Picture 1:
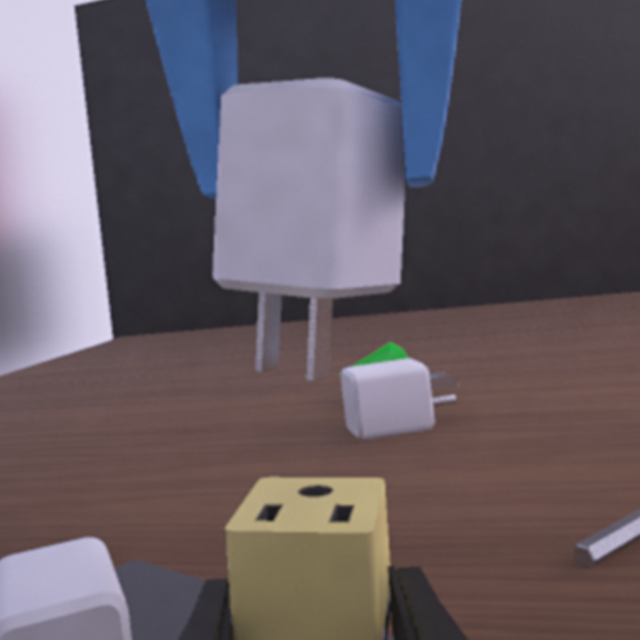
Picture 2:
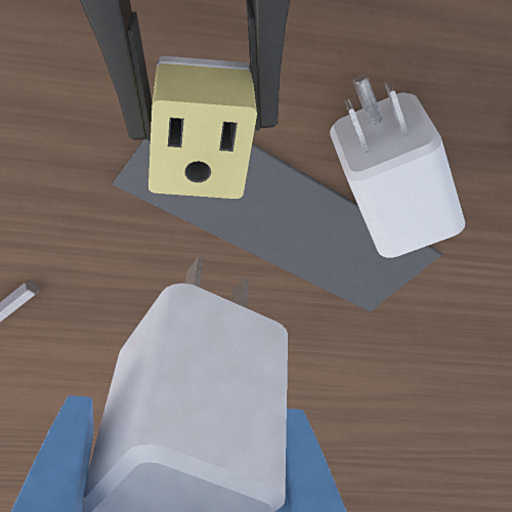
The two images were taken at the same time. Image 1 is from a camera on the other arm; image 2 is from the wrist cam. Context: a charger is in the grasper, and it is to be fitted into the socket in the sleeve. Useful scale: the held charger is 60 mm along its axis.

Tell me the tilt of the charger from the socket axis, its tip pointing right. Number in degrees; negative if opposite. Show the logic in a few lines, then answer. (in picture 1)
Tip at (304, 371)
50 mm back along its center line: (315, 139)
If it were straight, that would be at (289, 139)
The difference has a component of 26.0 px right
At about 4.65 px/mm, that's 26.0 / 4.65 = 5.6 mm
Its tail end leans asin(5.6 / 50) = 6° that way, so its tip points left
Final answer: -6
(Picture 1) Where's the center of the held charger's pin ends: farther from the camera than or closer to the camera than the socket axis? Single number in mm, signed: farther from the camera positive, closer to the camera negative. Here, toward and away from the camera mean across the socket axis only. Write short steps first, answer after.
Picture 1: tip at (304, 371), socket at (310, 502)
Picture 2: tip at (208, 286), socket at (200, 152)
Let g be the gap along the axis, d the offset away from picture 1's camera, and s the offset to the right in picture 1
s ≈ 0.5 mm
In picture 1 it looks 26.6 mm out along the axis: 0.94 g + 0.33 d = 26.6
In picture 2 it looks 33.6 mm out along the axis: 0.56 g + 0.83 d + 0.08 s = 33.6
Solving: g = 18.5 mm, d = 28.0 mm
Final answer: 28.0
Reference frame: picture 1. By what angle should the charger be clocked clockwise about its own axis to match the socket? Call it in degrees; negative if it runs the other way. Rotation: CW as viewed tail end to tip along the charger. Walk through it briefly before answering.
Across its tip, its midline runs from (277, 366) to (333, 376)
Matched to the socket, that would run from (272, 368) to (337, 374)
So it's rolled about 22° clockwise
Final answer: -22
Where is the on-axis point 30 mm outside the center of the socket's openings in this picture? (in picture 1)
(299, 334)
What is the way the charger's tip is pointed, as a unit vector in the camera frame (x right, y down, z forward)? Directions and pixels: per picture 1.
[-0.05, 1.00, 0.01]
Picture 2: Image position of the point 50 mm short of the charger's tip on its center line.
(182, 468)
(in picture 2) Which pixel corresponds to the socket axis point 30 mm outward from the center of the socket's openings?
(199, 232)
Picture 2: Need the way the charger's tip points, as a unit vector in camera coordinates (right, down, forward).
[0.13, -0.67, 0.73]
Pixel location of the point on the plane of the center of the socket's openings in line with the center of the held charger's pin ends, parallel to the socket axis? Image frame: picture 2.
(208, 238)
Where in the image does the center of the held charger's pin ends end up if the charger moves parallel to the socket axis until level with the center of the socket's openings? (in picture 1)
(310, 455)
